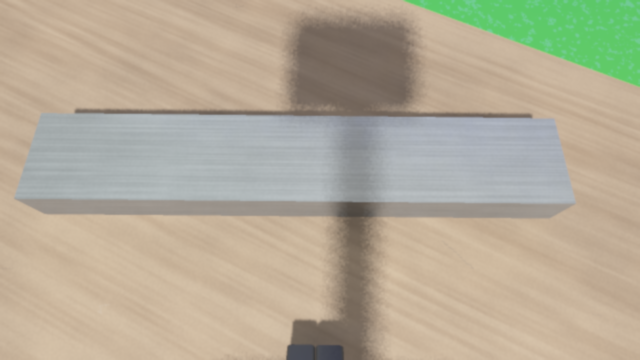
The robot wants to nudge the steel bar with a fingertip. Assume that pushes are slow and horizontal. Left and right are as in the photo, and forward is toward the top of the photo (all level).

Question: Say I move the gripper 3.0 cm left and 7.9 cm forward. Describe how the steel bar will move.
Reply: It slides, and turns clockwise by about 15° (seen from above).

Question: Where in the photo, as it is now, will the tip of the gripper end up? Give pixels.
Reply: [239, 135]

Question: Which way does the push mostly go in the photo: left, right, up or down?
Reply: up

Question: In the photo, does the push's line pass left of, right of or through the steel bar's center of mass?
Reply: Left of it
